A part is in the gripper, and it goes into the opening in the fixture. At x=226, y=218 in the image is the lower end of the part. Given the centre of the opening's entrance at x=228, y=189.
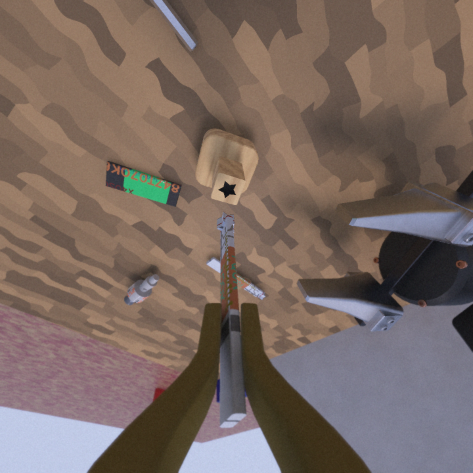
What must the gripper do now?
Shift the part 2 mm right and 4 mm to the near side. Then push it straight in.

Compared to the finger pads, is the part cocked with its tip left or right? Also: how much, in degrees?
2° left

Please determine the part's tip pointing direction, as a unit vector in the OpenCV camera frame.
[-0.05, -0.62, 0.78]

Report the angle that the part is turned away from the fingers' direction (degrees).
16

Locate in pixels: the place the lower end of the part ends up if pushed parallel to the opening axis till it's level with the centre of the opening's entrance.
x=225, y=196

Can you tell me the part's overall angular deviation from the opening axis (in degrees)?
0
